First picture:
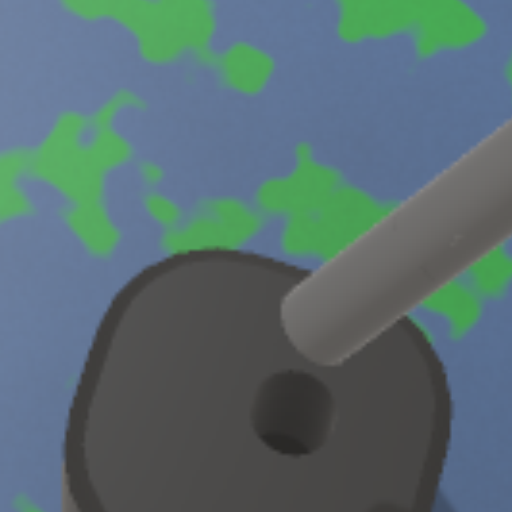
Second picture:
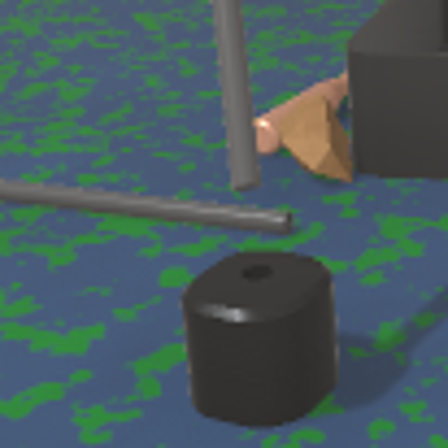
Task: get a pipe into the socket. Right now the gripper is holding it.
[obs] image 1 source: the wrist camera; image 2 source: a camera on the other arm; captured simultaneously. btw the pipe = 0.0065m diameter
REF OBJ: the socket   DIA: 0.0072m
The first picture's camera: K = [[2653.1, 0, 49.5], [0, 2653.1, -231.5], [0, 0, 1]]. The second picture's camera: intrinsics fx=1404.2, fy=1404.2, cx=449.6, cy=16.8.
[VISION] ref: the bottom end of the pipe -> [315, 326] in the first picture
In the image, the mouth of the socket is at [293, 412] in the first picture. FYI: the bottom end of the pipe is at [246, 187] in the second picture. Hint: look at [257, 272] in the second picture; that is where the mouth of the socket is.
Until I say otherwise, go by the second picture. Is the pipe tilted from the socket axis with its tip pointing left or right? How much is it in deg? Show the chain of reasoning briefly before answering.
Tip at [246, 187]
30 mm back along its center line: [232, 54]
If it were straight, that would be at [235, 53]
The difference has a component of 3.3 px left
At about 4.73 px/mm, that's 3.3 / 4.73 = 0.7 mm
Its rear end leans asin(0.7 / 30) = 1° that way, so its tip points right
So: right, 1°
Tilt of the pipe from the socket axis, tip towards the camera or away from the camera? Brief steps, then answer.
If it were straight, the pipe would be seen about 68° from end-on
It's seen about 102° from end-on
Its rear end leans 102 - 68 = 34° away from the camera, so its tip points towards the camera
So: towards
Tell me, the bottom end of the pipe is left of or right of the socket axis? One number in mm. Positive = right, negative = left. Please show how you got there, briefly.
Tip at [246, 187], socket at [257, 272]
Gap along the axis ≈ 19.9 mm
Pushed straight in, it lands at [254, 272]
Its miss has a component of 2.8 px left
Scale that way ≈ 4.66 px/mm
Offset = 2.8 / 4.66 = 0.6 mm
So: -0.6
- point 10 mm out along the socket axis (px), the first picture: [303, 375]
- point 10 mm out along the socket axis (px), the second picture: [253, 230]
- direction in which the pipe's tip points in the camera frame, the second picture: [0.15, 0.94, -0.30]
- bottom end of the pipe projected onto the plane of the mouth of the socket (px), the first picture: [294, 404]
